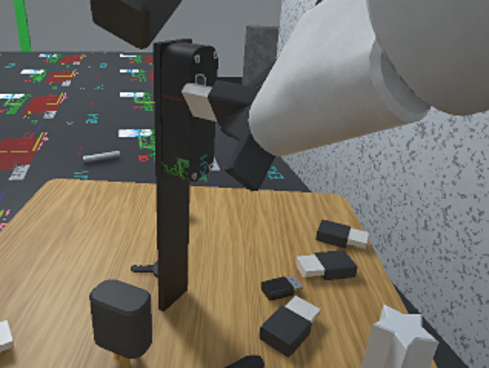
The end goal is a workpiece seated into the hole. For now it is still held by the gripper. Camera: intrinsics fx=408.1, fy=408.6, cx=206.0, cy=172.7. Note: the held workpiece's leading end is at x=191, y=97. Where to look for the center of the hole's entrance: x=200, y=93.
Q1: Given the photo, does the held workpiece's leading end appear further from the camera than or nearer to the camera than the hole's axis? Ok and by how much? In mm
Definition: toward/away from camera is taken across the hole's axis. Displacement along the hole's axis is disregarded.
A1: 9 mm nearer
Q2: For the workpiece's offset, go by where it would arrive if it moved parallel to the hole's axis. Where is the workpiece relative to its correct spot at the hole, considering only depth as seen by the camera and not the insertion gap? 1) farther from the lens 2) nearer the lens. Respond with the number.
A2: 2
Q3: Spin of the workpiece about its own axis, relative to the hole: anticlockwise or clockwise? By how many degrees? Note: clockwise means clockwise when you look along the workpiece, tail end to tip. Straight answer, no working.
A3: 37° anticlockwise
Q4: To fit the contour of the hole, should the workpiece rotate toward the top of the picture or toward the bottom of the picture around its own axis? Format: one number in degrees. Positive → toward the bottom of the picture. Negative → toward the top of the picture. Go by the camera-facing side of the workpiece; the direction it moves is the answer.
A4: -37
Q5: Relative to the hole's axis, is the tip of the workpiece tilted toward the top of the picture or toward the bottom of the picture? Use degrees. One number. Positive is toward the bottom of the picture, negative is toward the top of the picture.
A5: 0
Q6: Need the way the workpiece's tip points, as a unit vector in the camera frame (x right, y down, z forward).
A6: [-0.85, -0.26, 0.46]
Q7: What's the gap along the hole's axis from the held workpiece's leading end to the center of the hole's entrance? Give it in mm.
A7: 1 mm
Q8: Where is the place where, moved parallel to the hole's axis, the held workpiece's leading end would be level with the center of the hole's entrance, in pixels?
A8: x=190, y=97
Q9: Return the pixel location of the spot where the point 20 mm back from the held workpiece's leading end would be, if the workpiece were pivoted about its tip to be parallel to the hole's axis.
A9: x=221, y=104
